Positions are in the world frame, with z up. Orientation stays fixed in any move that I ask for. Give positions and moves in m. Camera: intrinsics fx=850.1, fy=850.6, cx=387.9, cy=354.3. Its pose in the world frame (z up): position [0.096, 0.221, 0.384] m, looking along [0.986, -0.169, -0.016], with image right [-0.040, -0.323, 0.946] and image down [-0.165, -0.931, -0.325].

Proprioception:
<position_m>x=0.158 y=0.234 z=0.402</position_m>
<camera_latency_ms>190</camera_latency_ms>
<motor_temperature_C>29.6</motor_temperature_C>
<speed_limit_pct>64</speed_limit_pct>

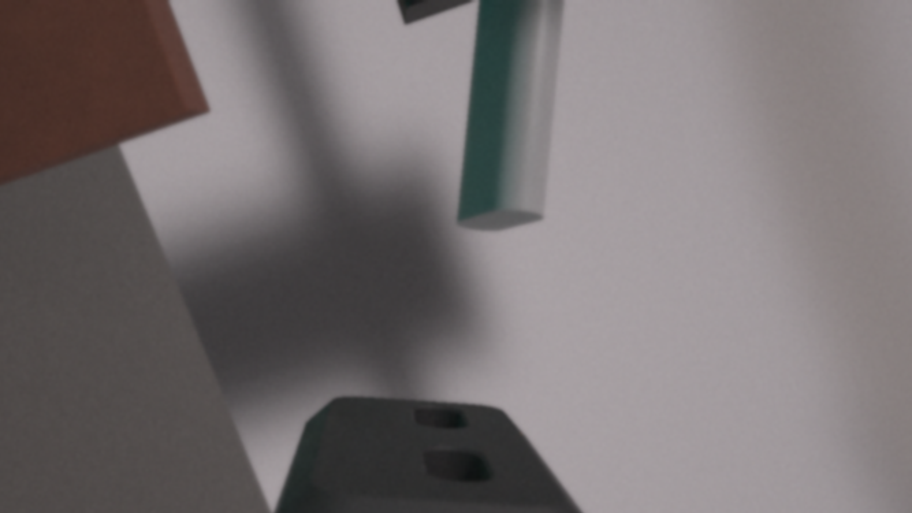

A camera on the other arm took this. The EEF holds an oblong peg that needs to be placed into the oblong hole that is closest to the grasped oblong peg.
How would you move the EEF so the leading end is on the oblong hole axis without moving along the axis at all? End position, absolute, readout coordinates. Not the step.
x=0.159 y=0.235 z=0.401
